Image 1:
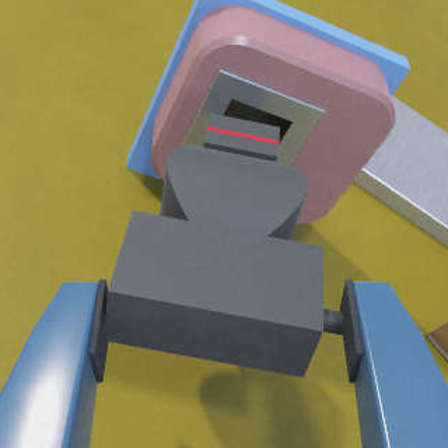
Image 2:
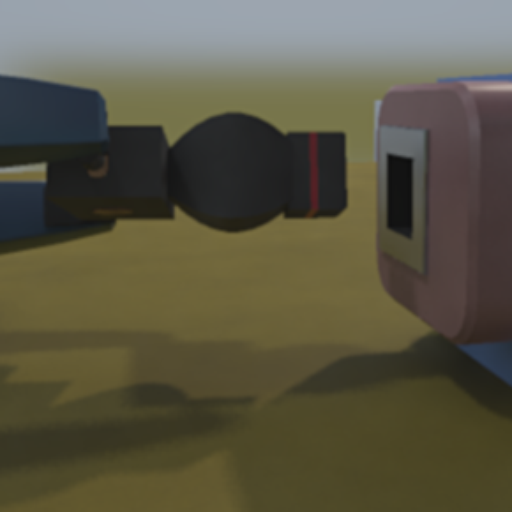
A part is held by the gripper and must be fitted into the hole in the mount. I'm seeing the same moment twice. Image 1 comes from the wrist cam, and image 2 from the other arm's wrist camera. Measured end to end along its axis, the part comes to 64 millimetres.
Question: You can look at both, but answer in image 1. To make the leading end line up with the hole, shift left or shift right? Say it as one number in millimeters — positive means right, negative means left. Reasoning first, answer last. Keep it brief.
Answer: Leading end at (239, 147), hole at (248, 136)
Gap along the axis ≈ 12.5 mm
Pushed straight in, it lands at (237, 118)
Its miss has a component of 9.2 px left
Scale that way ≈ 3.63 px/mm
Offset = 9.2 / 3.63 = 2.5 mm
So: 2.5
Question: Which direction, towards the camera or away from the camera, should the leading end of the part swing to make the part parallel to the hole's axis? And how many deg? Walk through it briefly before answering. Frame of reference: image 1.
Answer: If it were straight, the part would be seen about 38° from end-on
It's seen about 35° from end-on
Its back end leans 38 - 35 = 3° towards the camera, so its leading end points away from the camera
So: 3° towards
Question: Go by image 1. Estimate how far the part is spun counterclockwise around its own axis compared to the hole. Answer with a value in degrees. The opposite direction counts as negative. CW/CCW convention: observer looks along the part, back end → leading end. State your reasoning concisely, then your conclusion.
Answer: Across its leading end, its midline runs from (207, 141) to (270, 153)
Matched to the hole, that would run from (209, 134) to (268, 160)
So it's rolled about 15° counterclockwise
So: 15
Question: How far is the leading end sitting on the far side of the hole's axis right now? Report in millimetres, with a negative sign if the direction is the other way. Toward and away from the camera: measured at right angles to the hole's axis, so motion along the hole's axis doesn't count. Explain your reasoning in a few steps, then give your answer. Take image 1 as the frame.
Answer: Image 1: leading end at (239, 147), hole at (248, 136)
Image 2: leading end at (341, 176), hole at (399, 194)
Let g be the gap along the axis, d the offset away from image 1's camera, and s the offset to the right in image 1
s ≈ -2.5 mm
In image 1 it looks 2.8 mm out along the axis: 0.6 g + 0.8 d + 0.01 s = 2.8
In image 2 it looks 13.3 mm out along the axis: 0.94 g - 0.12 d - 0.31 s = 13.3
Solving: g = 12.6 mm, d = -5.9 mm
So: -5.9
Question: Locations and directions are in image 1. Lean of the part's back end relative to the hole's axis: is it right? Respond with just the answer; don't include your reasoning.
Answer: no
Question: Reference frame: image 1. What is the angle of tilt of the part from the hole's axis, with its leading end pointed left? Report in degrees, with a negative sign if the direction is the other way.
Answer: -6
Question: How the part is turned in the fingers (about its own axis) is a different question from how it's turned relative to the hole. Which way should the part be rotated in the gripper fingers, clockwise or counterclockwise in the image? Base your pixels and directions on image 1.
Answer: Counterclockwise
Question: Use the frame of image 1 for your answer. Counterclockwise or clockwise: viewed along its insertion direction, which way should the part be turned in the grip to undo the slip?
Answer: It should be turned counterclockwise in the grip.
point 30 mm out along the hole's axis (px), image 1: (252, 210)
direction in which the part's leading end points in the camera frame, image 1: [0.10, -0.70, 0.71]
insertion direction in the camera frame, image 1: [-0.01, -0.75, 0.67]
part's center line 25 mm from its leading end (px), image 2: (235, 176)
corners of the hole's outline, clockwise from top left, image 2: (387, 152), (413, 158), (412, 240), (386, 228)
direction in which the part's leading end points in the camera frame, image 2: [1.00, 0.00, 0.09]
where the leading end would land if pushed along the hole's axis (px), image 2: (392, 175)
